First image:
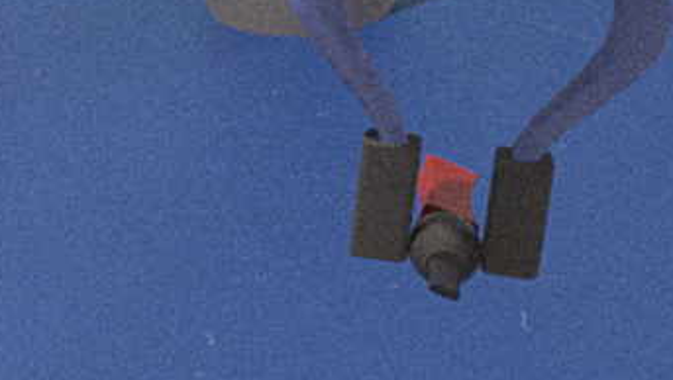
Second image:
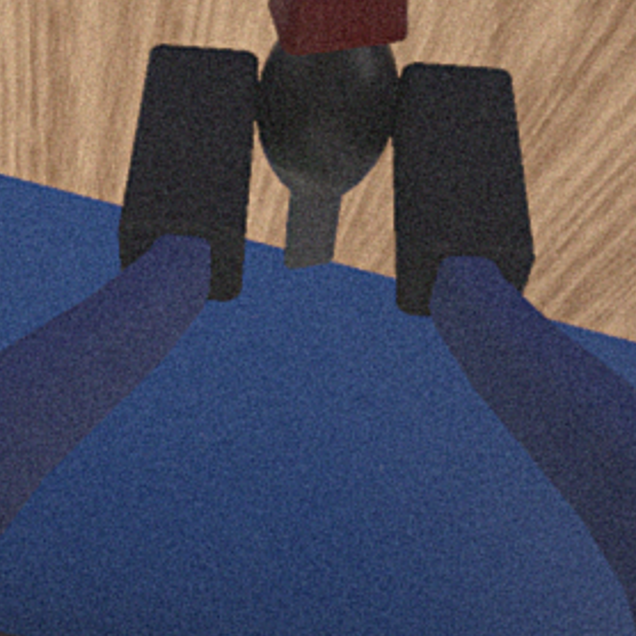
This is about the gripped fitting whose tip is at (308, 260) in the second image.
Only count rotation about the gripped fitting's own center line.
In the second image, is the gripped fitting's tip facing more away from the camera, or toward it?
away

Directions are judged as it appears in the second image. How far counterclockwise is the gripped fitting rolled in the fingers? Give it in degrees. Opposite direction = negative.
16.1
